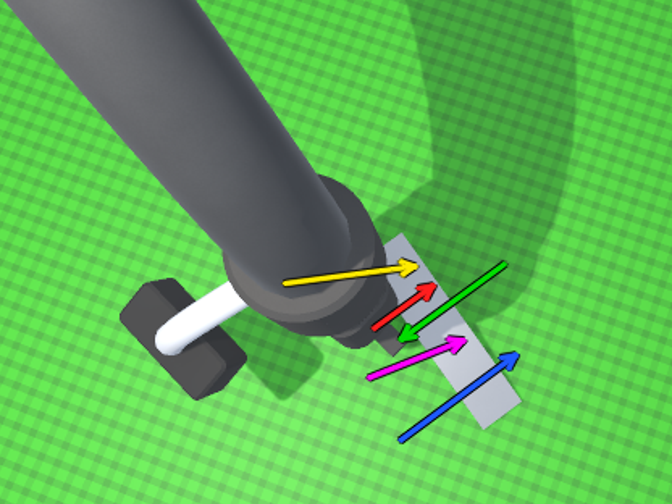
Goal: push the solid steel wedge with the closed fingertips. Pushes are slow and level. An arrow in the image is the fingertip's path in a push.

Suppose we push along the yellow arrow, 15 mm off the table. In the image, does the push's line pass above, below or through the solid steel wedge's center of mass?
Above it

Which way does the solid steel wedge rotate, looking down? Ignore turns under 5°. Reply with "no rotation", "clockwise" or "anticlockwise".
clockwise
